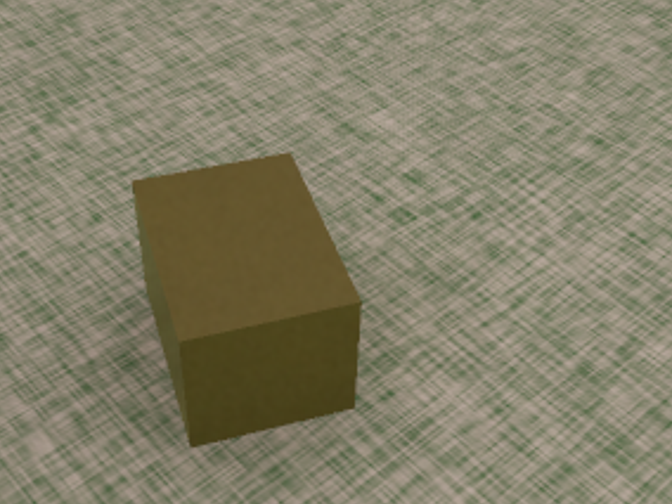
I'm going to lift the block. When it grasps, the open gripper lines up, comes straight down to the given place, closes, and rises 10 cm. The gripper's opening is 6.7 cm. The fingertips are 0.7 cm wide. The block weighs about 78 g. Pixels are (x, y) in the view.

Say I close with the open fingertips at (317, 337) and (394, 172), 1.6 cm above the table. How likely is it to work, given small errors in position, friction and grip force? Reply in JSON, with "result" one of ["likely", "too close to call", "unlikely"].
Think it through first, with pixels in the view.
Way in: a finger hits the block at (331, 277).
Answer: {"result": "unlikely"}
